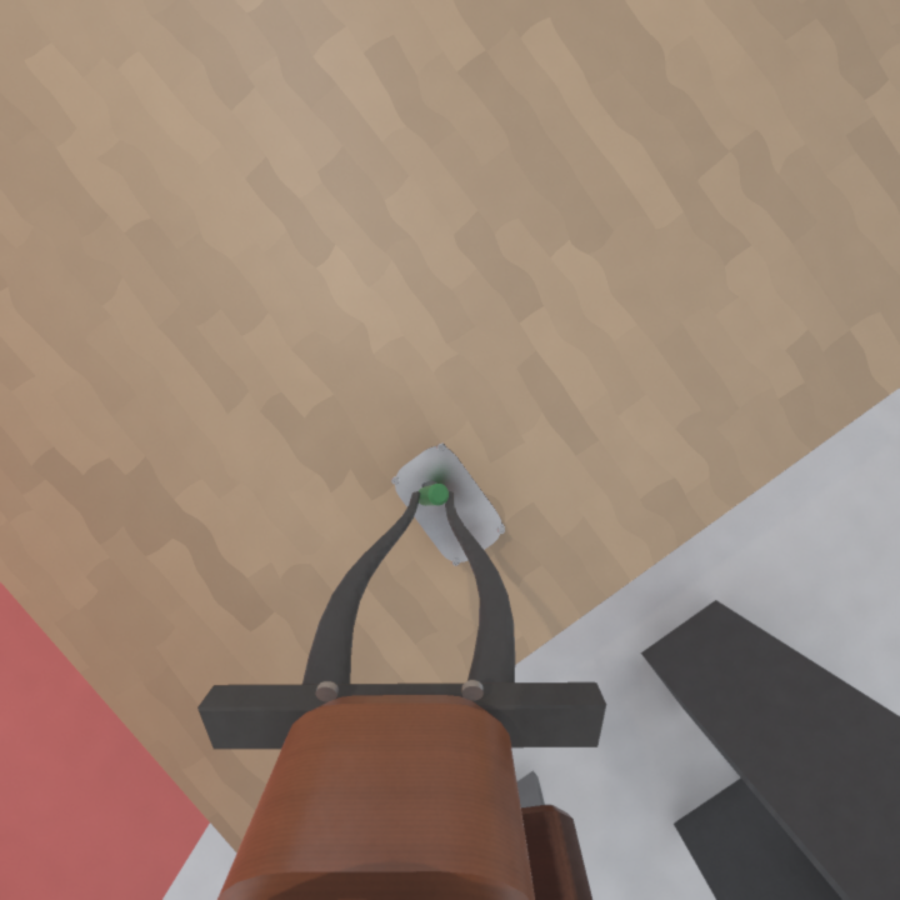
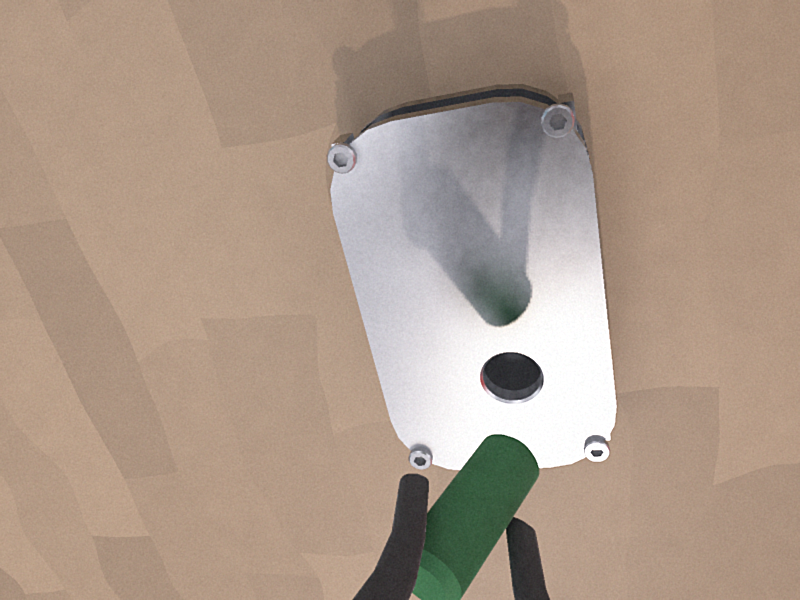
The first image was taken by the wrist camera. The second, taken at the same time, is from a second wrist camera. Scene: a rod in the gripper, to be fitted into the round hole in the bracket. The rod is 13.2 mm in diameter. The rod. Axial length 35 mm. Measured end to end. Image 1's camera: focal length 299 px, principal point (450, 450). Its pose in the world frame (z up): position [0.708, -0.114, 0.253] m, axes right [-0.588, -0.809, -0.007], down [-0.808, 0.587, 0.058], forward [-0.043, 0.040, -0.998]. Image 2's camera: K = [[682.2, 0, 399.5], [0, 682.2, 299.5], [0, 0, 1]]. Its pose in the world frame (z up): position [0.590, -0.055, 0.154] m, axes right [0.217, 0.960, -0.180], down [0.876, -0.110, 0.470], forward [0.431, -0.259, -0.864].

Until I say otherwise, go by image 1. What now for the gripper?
Swing the rod's rear end 19° left and 14° down in the image, pivoting on its tip. Shift the rod 1.7 mm right. Then push it straight in.
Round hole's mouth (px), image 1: (429, 489)
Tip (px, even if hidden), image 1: (424, 496)
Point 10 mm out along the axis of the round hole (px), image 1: (429, 492)
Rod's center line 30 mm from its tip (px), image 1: (436, 494)
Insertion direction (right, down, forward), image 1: [0.01, -0.06, 1.00]
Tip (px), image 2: (513, 453)
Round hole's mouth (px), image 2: (511, 378)
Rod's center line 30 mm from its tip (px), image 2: (438, 561)
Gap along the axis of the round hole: 25.6 mm
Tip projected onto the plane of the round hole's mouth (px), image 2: (517, 382)
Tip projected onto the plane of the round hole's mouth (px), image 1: (427, 489)
